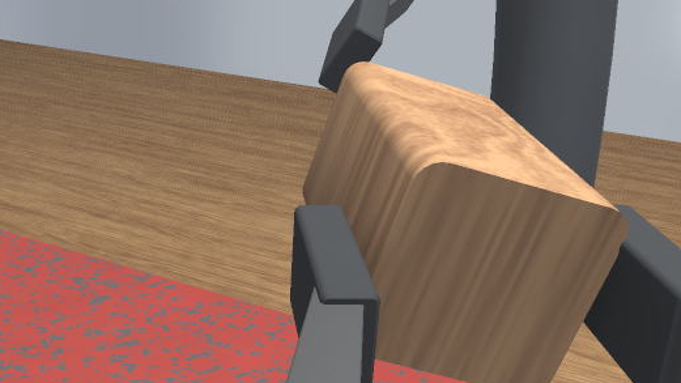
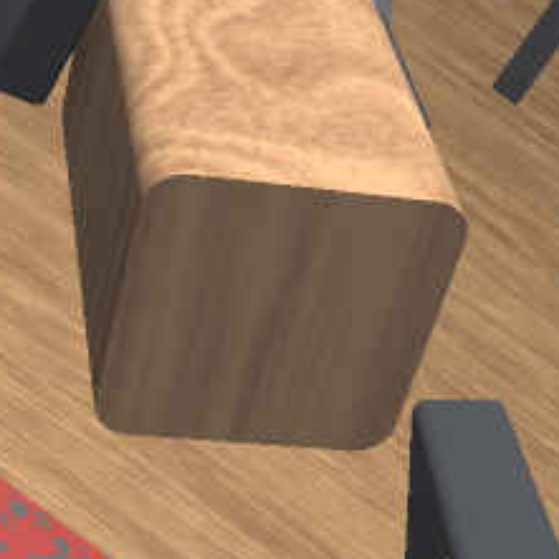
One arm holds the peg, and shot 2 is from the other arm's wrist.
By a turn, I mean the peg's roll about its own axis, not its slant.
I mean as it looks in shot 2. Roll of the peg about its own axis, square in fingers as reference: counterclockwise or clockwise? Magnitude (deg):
16 degrees counterclockwise
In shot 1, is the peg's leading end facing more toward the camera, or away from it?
Away
